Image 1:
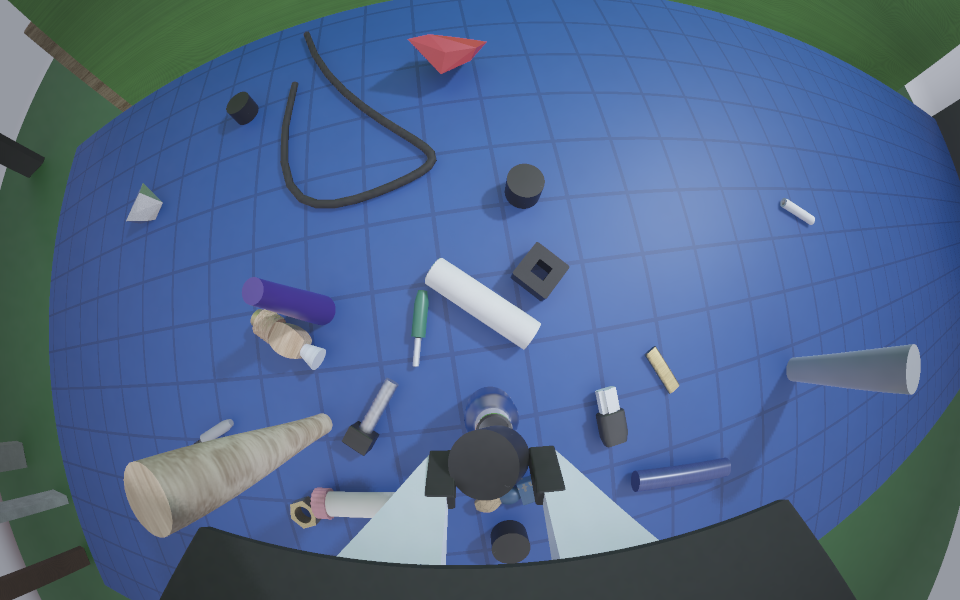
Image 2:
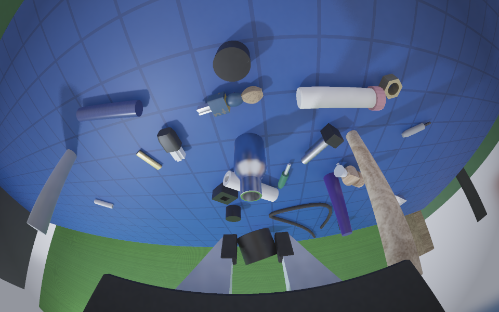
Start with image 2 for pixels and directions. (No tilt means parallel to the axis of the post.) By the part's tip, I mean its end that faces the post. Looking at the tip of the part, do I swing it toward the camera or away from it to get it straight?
Away
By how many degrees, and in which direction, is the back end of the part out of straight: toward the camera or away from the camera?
9°, away from the camera
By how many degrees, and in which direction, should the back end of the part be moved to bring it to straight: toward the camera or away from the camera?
9°, toward the camera
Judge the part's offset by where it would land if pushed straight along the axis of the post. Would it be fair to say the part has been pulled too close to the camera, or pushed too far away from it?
pulled
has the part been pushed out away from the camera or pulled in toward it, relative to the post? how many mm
pulled in toward the camera, 2.3 mm
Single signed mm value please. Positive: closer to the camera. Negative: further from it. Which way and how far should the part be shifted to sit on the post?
-2.3
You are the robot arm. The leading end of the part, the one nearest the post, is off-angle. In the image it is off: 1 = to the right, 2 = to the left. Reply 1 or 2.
2
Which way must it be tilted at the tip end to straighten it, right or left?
right
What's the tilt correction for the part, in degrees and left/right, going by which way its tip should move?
17° right
